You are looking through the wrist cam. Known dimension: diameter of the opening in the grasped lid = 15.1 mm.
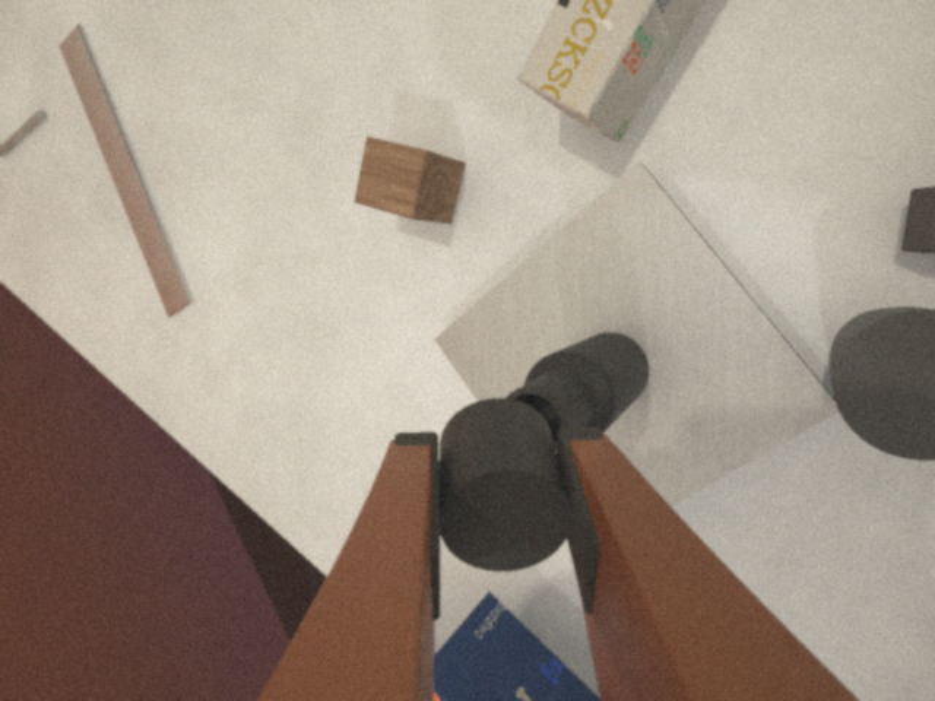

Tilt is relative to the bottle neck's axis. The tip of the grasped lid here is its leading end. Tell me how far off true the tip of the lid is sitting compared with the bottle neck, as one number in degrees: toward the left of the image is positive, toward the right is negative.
26.3°
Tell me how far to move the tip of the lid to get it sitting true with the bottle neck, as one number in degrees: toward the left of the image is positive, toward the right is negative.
-26.3°
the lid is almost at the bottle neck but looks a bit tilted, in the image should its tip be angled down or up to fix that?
its tip should be angled down.
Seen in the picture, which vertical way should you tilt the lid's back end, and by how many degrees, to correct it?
Up, 19.4°
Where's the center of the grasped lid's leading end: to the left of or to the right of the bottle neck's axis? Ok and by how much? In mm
left, 1.0 mm
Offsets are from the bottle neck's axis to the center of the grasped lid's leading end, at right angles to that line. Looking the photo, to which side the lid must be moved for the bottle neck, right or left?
Right
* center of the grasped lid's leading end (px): (495, 444)
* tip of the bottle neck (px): (531, 423)
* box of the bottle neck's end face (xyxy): [497, 387, 566, 459]
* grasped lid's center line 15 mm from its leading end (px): (503, 504)
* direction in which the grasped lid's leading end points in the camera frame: [-0.04, -0.46, 0.89]
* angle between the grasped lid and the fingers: 0.0°
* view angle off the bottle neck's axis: 24.4°
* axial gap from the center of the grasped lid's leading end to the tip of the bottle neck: 15.1 mm
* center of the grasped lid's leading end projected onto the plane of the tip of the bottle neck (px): (526, 424)
